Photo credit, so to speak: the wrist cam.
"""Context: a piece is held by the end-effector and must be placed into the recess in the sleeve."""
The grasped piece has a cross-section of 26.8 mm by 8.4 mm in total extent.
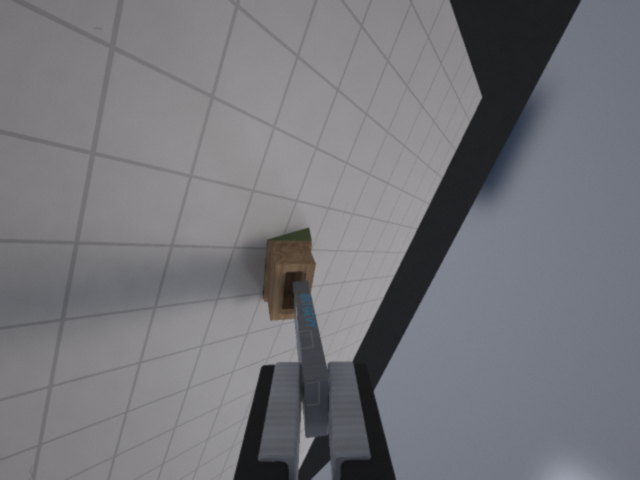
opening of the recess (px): (292, 293)
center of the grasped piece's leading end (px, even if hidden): (301, 301)
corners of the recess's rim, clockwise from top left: (286, 274), (303, 273), (297, 310), (282, 311)
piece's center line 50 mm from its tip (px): (310, 368)
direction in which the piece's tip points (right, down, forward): [-0.14, -0.34, 0.93]
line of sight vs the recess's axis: 42 deg
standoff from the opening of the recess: 4.0 mm
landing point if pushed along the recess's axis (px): (299, 296)
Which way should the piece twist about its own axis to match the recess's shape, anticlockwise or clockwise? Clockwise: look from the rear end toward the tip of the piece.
clockwise
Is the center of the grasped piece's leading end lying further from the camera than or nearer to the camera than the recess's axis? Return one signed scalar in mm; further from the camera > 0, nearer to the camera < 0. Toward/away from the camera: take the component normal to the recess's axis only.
4.1
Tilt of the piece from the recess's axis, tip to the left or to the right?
right
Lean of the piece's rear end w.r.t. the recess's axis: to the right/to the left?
left
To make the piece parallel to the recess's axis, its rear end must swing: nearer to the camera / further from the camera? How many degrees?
further, 11 deg
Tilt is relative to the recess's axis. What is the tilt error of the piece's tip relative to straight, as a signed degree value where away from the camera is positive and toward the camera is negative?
+11°
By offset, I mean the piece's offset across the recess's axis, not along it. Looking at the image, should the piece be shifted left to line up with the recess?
Yes
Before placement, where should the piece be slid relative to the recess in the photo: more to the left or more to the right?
It should be slid more to the left.
